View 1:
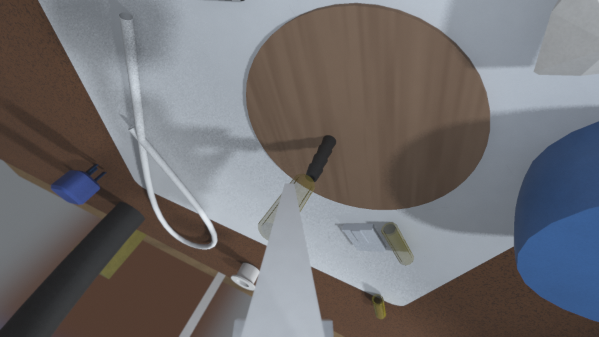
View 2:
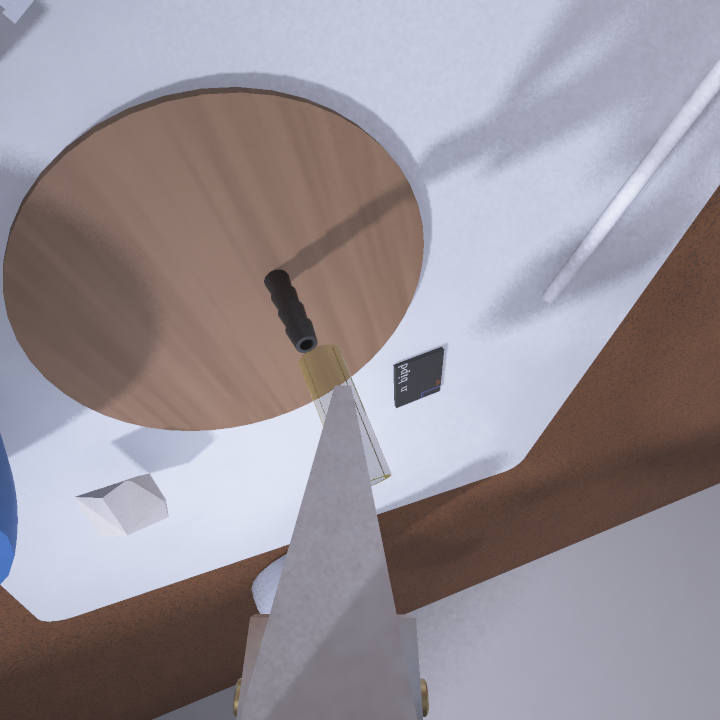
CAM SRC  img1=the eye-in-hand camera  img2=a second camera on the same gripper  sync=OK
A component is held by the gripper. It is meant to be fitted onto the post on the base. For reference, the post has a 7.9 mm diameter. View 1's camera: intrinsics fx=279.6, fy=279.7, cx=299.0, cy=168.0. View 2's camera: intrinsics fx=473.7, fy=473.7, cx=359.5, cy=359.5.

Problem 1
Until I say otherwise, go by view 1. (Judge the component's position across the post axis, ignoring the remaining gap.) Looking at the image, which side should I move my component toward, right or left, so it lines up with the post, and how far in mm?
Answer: Right, 1.8 mm
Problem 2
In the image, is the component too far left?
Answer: Yes
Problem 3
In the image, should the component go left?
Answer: No
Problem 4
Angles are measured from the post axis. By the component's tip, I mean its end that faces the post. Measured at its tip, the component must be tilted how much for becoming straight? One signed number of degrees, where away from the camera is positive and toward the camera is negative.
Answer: -16.7°
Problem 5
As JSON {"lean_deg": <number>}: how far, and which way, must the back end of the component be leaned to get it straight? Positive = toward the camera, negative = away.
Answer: {"lean_deg": -16.7}
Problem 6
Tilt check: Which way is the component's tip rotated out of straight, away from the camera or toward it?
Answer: The tip is rotated 16.7° away from the camera.
